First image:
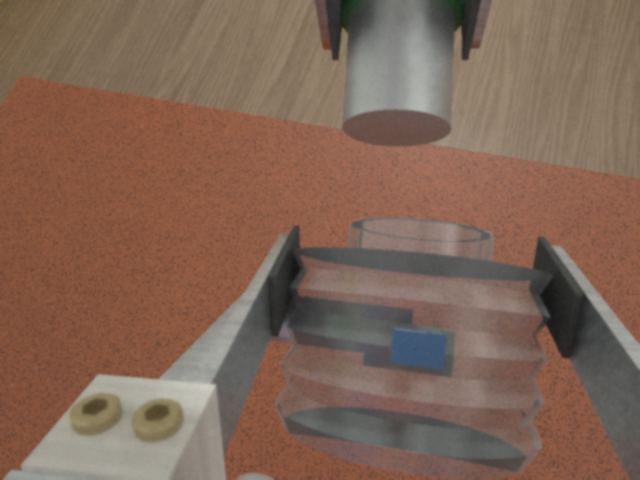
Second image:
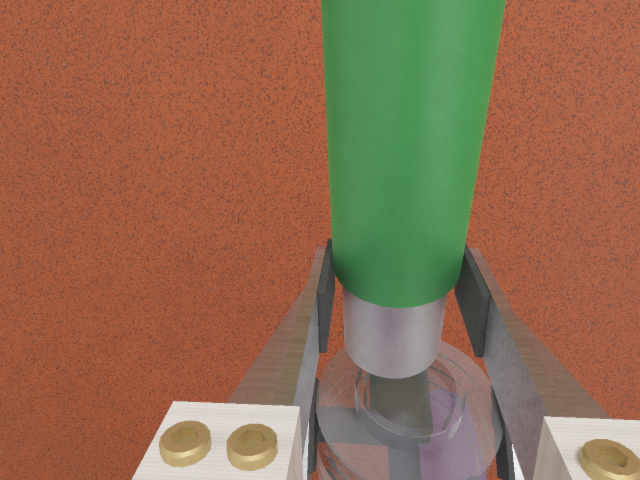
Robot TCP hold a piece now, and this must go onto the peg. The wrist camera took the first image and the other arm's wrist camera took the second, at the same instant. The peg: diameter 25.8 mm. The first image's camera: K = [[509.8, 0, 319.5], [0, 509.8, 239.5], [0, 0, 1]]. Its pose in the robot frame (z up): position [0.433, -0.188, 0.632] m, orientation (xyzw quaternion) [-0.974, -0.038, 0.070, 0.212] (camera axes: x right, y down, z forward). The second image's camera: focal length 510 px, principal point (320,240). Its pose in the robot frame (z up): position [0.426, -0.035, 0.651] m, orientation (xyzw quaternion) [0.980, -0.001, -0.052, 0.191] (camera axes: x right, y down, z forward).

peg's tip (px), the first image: (395,129)
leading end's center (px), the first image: (420,230)
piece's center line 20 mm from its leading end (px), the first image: (412,316)
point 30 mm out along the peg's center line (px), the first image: (389,254)
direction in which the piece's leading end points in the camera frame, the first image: [0.12, -0.99, 0.11]
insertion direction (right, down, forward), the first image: [0.06, -0.99, 0.12]
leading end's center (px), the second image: (410,386)
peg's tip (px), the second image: (391,338)
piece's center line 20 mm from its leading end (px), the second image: (403,422)
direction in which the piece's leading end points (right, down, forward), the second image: [0.00, -0.77, -0.64]
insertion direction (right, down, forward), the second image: [-0.05, -0.78, -0.63]
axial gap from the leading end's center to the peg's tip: 24 mm
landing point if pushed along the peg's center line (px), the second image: (415,334)
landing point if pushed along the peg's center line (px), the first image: (423,132)

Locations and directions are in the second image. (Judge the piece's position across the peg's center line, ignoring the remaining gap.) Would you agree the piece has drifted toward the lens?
No

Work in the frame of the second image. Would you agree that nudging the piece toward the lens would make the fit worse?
No

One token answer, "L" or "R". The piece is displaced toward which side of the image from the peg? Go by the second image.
R

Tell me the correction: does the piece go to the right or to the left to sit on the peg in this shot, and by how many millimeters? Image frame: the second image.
To the left, 7 millimeters

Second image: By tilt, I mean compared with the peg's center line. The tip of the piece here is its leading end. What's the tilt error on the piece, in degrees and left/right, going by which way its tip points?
3° right
